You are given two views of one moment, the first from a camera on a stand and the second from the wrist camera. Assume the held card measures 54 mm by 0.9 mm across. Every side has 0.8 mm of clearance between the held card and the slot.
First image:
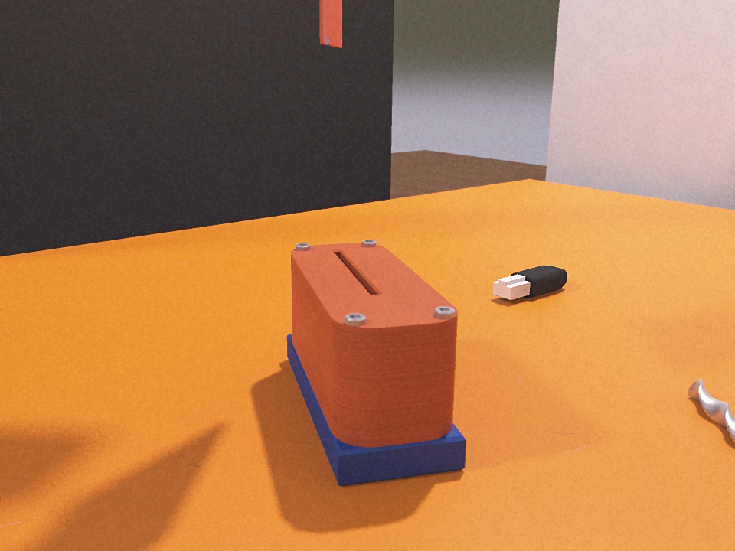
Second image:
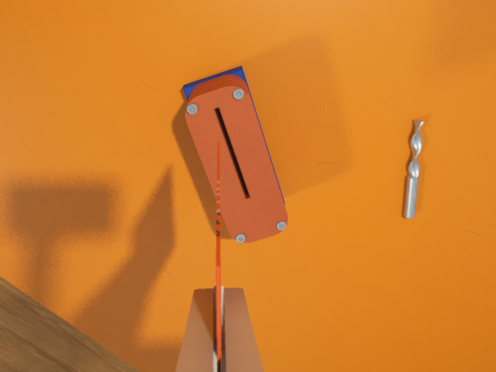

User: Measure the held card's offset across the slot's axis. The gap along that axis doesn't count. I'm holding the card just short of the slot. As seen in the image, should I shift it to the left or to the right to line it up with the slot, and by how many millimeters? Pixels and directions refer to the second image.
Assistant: To the right, 7.5 mm

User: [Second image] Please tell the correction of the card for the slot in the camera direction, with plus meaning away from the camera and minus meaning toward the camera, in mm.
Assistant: +4.5 mm

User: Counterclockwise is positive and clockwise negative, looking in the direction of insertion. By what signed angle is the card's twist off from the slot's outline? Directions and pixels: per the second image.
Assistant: -19°

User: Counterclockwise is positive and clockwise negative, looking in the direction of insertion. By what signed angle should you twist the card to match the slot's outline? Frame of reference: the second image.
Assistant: +19°

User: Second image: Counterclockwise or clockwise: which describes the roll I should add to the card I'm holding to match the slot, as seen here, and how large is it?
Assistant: Counterclockwise, 19°.
